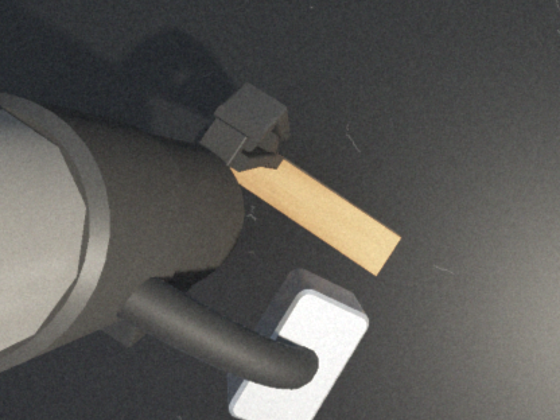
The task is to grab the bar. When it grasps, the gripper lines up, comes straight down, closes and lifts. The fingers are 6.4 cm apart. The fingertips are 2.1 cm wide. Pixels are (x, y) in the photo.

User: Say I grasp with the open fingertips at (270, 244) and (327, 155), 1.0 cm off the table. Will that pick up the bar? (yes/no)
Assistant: yes
